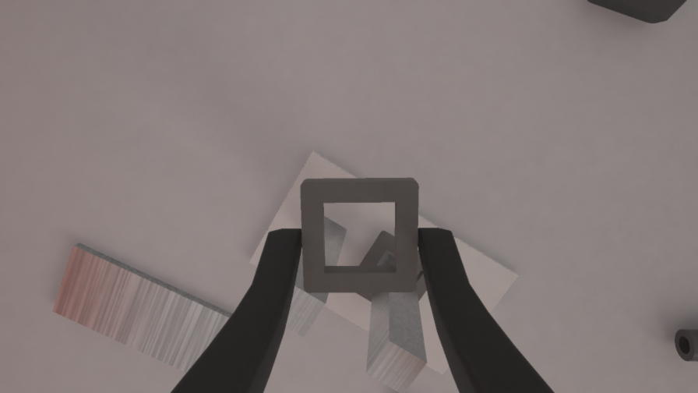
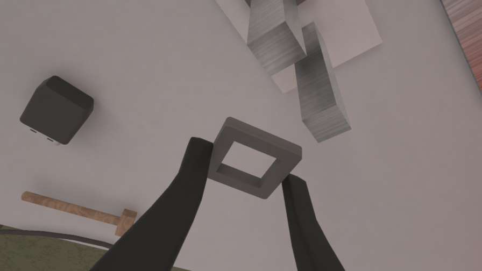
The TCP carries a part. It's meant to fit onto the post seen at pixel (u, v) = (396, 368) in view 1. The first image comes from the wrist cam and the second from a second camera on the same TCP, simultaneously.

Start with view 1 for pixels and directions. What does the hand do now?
Tilt the part's rear end 4° left, pivoting on its leading end. Roll it 31° clockwise, as seen from its rear end. Shift the part 9.3 mm right and 32.9 mm to the far side. Then guide it straight on.
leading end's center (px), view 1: (359, 232)
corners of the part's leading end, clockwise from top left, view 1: (302, 178), (416, 177), (414, 284), (305, 284)
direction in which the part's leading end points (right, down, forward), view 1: [0.01, -0.21, 0.98]
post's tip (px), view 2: (277, 50)
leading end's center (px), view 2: (249, 156)
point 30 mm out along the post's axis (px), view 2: (282, 138)
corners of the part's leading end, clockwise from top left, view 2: (228, 114), (303, 146), (266, 189), (201, 164)
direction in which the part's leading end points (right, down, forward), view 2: [0.14, -0.67, 0.73]
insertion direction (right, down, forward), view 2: [0.06, -0.67, 0.74]
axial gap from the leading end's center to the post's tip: 1.9 mm
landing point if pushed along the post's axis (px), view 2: (249, 151)
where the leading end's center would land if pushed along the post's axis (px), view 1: (360, 229)
